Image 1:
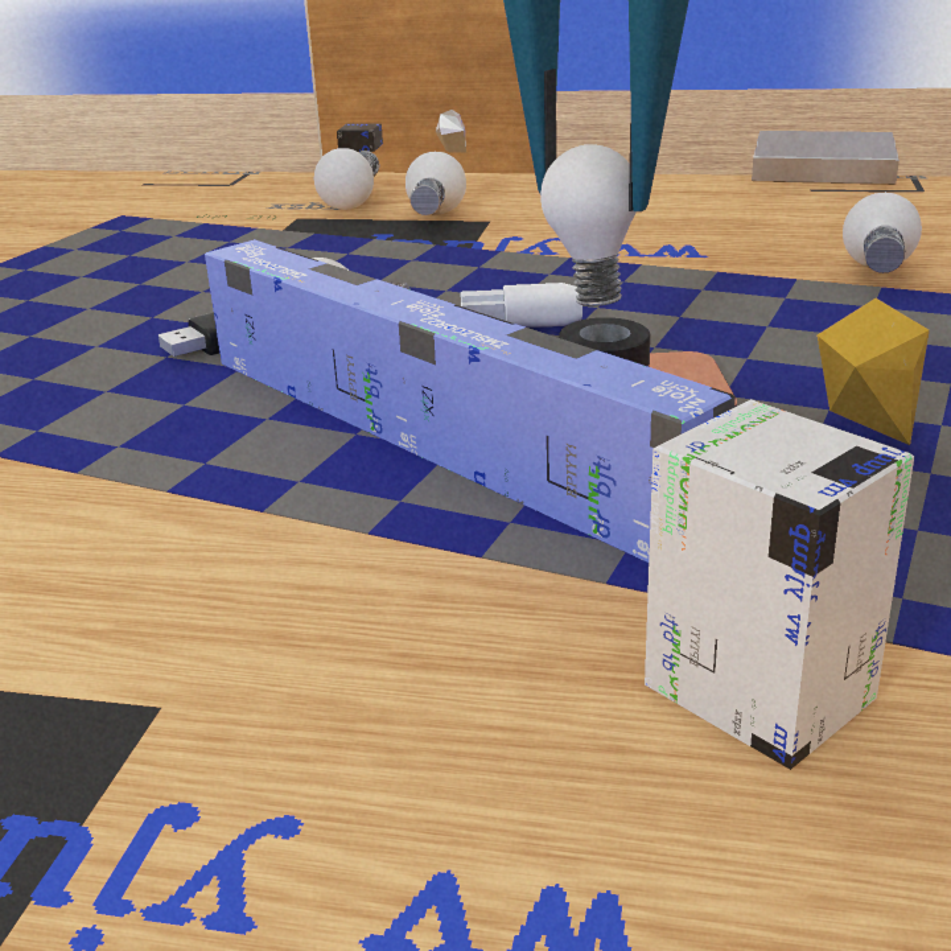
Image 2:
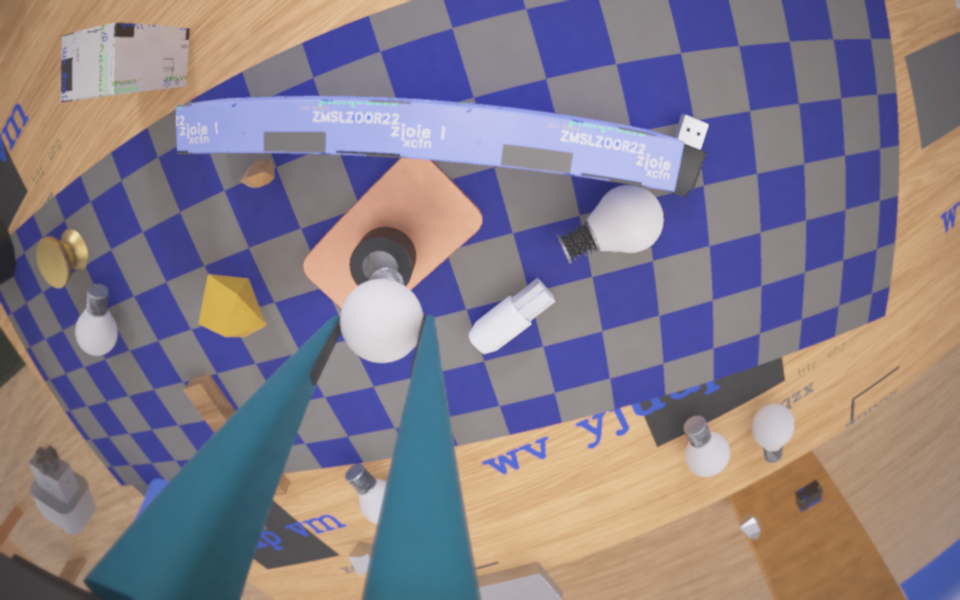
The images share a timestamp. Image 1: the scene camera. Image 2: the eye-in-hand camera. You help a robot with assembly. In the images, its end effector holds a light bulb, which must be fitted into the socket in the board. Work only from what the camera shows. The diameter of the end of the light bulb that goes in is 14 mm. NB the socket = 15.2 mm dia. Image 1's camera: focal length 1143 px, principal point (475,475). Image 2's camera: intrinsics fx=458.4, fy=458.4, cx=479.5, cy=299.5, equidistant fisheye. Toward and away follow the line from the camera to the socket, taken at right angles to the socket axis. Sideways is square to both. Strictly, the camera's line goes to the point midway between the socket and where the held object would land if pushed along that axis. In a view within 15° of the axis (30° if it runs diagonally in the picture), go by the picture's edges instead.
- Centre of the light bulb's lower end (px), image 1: (599,300)
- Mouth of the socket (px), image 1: (604,332)
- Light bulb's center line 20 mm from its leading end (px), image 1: (593,233)
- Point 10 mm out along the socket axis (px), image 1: (605,300)
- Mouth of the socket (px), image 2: (380,268)
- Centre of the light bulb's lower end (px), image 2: (386,282)
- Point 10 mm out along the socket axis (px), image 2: (375,278)
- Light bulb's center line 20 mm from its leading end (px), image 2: (383,305)
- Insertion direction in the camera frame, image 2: [0.00, -0.44, 0.90]
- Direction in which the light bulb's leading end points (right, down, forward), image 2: [-0.13, -0.45, 0.89]
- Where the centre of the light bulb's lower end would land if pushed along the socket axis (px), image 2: (390,274)
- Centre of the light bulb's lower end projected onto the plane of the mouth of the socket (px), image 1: (598,327)
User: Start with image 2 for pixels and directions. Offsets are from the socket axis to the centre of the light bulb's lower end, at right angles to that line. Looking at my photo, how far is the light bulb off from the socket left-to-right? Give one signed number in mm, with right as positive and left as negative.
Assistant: +5.0 mm
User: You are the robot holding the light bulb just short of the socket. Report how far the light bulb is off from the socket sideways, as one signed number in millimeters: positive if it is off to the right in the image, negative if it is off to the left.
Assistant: +5.0 mm
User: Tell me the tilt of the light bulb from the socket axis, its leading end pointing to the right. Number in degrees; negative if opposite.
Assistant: -6
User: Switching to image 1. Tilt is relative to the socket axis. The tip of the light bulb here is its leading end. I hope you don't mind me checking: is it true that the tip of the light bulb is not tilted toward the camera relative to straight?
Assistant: No
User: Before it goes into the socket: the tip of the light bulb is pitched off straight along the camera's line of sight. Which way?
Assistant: Toward the lens
